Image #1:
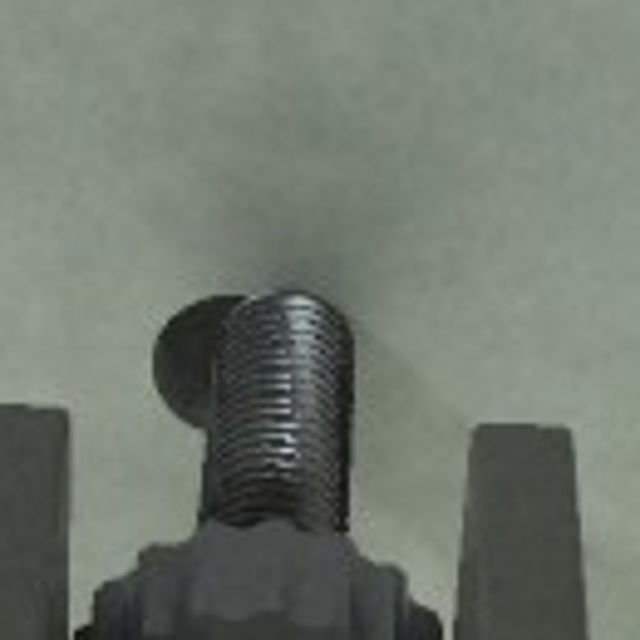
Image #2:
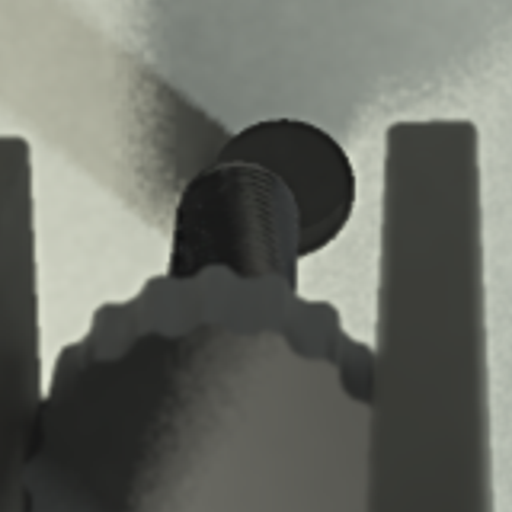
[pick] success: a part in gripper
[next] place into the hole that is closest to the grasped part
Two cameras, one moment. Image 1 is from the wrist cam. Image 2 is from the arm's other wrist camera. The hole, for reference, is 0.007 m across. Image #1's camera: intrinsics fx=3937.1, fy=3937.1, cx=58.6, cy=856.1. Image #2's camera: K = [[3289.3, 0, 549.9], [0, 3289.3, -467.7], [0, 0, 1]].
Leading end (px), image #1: (285, 346)
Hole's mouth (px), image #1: (233, 367)
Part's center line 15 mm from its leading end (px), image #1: (271, 540)
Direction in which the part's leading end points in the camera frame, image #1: [0.08, -0.61, 0.79]
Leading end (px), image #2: (237, 217)
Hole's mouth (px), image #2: (282, 189)
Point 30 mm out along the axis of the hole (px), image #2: (268, 456)
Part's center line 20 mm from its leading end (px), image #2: (220, 389)
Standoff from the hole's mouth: 0 mm
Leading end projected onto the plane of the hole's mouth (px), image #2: (237, 216)
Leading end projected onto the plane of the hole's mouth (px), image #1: (286, 344)

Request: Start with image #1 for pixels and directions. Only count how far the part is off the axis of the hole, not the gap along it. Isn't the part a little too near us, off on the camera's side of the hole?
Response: Yes

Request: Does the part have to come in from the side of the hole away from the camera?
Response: No

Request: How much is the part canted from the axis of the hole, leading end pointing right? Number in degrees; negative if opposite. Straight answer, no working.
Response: 0

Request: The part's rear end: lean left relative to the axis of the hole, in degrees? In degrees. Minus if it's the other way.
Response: 0
